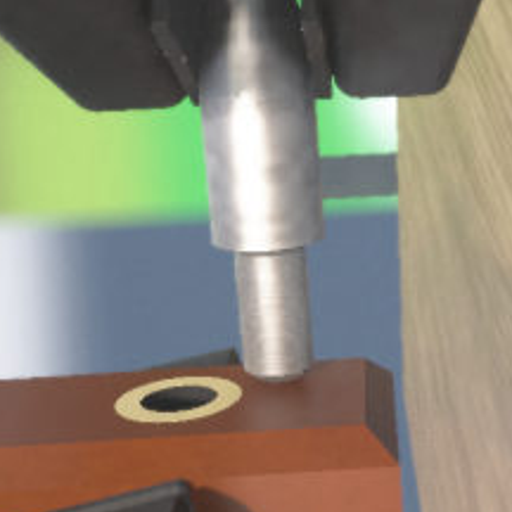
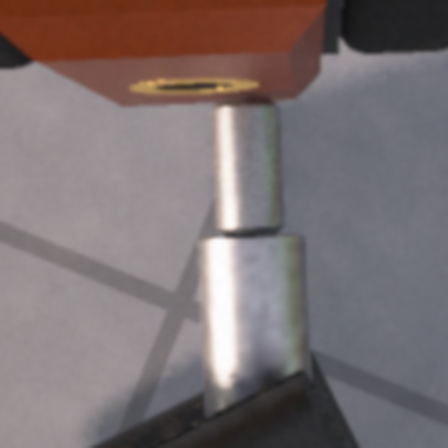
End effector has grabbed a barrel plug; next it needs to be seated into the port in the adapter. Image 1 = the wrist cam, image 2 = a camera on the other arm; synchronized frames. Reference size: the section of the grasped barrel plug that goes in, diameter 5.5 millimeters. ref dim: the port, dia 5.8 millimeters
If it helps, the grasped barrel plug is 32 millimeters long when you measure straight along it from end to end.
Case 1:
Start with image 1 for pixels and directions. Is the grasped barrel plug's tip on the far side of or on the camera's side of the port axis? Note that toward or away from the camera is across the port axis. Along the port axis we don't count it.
Far side
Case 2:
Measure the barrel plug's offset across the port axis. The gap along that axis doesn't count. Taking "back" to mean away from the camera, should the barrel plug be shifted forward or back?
forward
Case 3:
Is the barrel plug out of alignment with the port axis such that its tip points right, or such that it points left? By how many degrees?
0°
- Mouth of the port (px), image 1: (179, 398)
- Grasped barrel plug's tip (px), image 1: (280, 374)
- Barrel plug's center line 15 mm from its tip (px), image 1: (265, 186)
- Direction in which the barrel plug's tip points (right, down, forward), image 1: [0.04, 0.97, 0.23]
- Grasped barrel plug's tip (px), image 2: (244, 98)
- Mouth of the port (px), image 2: (194, 86)
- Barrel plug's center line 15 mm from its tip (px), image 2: (253, 287)
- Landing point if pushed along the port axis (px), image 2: (244, 94)
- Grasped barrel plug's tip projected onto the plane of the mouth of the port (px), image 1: (280, 378)
